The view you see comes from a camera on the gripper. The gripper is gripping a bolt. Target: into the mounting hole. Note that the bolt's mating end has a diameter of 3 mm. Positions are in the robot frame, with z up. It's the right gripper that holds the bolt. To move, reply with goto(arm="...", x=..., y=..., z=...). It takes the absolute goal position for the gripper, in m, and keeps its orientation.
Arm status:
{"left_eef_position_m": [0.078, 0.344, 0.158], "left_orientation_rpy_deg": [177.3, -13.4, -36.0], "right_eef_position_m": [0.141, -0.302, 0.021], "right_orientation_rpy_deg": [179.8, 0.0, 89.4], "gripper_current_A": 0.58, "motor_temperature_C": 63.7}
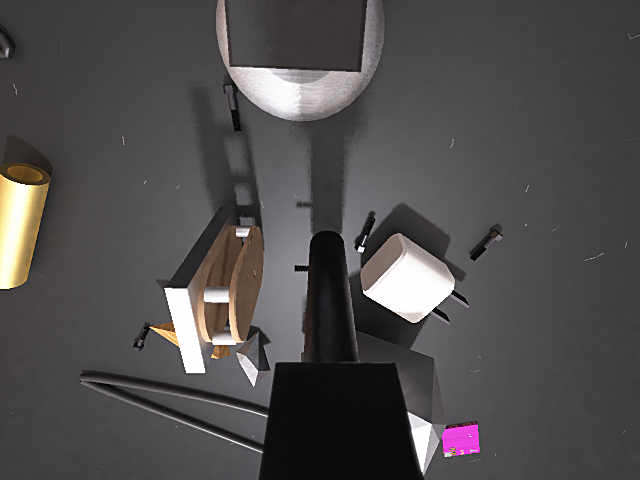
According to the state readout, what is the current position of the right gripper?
[0.141, -0.302, 0.021]
